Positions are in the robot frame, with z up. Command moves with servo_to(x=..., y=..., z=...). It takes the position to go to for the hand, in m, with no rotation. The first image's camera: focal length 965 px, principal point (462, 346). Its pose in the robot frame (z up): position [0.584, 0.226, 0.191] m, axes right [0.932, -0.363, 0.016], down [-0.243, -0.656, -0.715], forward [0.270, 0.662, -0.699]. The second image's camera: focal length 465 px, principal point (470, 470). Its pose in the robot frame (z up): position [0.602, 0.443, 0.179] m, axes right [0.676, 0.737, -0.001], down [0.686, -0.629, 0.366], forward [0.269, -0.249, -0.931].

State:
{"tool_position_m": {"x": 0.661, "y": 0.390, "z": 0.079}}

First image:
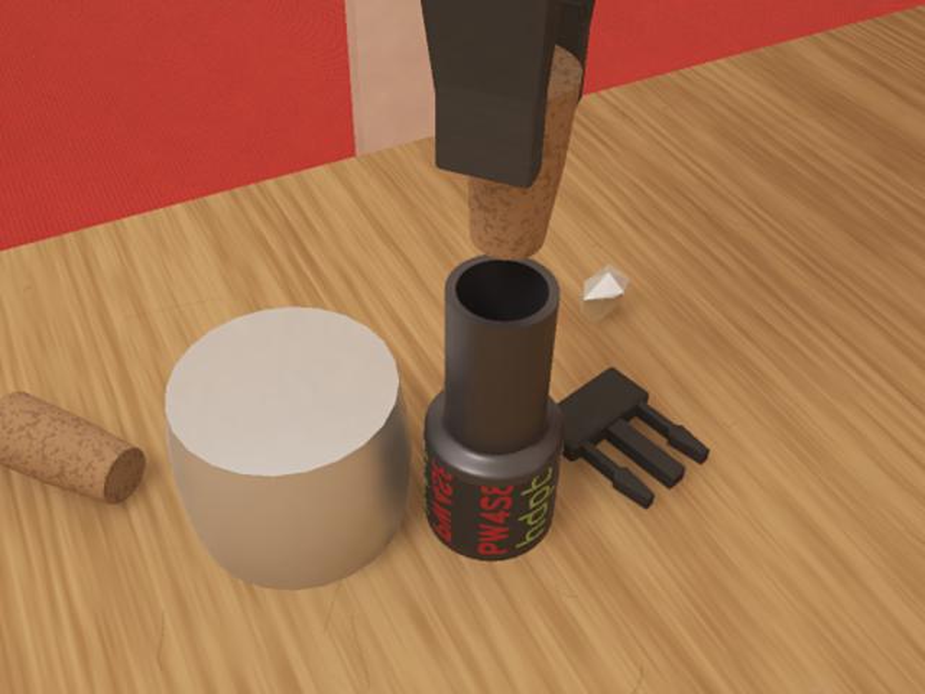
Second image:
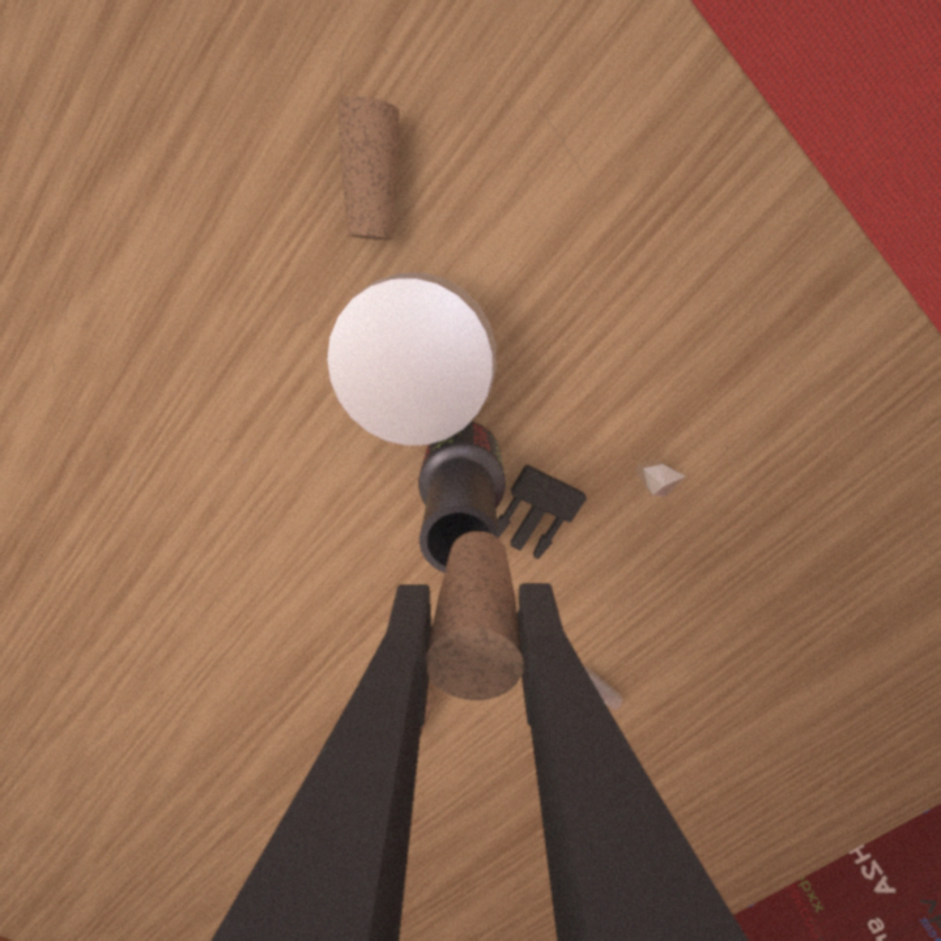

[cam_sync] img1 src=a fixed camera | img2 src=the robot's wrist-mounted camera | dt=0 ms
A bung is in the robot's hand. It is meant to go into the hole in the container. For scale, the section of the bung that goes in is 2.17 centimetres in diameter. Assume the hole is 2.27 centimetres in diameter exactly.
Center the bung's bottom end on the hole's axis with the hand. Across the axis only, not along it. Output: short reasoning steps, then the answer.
Now at {"x": 0.661, "y": 0.390, "z": 0.079}
Move by {"x": -0.003, "y": -0.006, "z": 0.000}
x: 0.661 - 0.003 = 0.658
y: 0.390 - 0.006 = 0.384
z: 0.079 + 0.000 = 0.079
Answer: servo_to(x=0.658, y=0.384, z=0.079)
